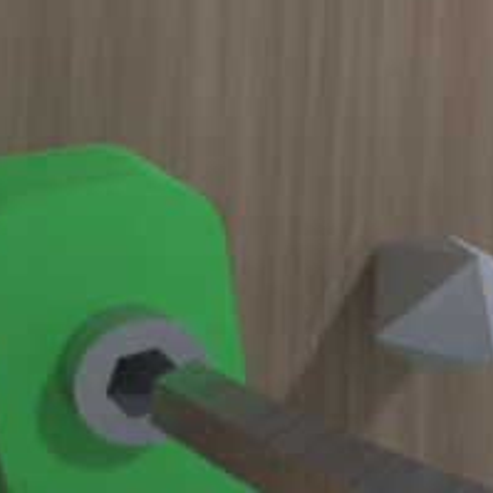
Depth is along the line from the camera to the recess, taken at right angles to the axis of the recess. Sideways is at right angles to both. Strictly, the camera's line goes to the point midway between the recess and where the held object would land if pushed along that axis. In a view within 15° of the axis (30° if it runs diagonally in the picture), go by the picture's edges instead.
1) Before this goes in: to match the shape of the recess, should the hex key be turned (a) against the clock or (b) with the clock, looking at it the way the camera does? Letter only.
b
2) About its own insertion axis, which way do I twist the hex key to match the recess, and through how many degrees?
Clockwise, through 9 degrees.
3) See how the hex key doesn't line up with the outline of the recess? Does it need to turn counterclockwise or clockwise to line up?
clockwise
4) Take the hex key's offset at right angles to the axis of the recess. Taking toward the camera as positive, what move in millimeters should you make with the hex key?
-7 mm
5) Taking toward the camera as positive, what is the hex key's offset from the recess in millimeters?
7 mm
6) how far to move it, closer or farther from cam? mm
farther, 7 mm
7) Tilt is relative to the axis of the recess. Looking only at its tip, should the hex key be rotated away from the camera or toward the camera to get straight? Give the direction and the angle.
Toward the camera, 8°
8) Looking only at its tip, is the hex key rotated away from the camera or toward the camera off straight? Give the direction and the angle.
Away from the camera, 8°
